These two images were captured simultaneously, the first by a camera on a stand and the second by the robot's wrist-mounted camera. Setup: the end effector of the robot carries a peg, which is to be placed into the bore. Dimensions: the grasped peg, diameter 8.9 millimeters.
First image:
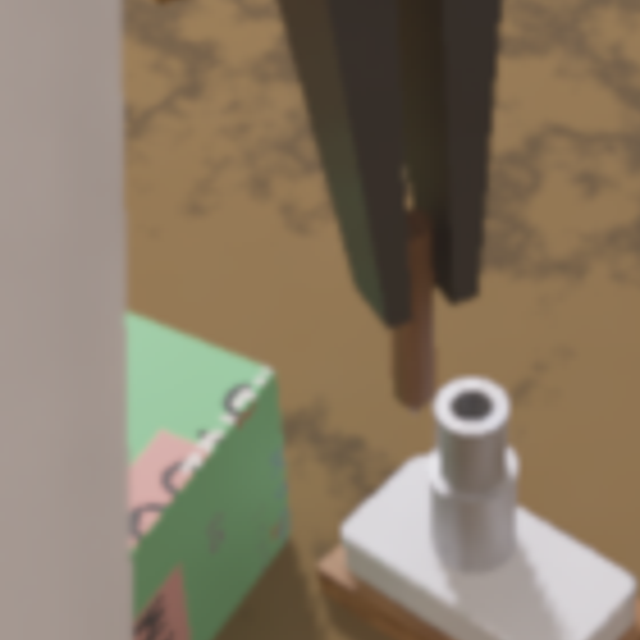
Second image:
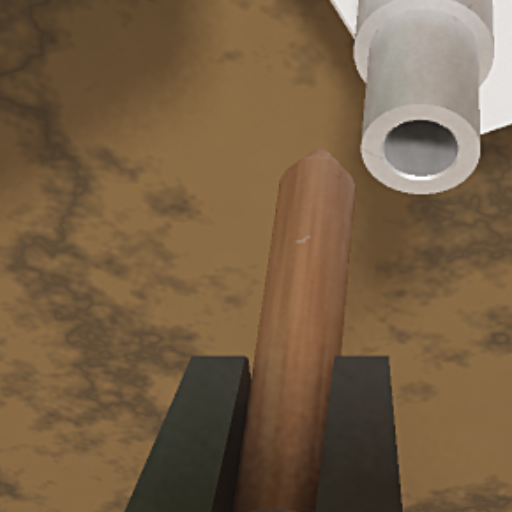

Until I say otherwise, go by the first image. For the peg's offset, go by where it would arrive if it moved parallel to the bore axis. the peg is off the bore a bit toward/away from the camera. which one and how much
toward, 3 mm
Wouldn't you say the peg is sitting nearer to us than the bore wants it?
Yes
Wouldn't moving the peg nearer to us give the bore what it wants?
No
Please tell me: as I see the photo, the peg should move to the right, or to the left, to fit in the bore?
To the right
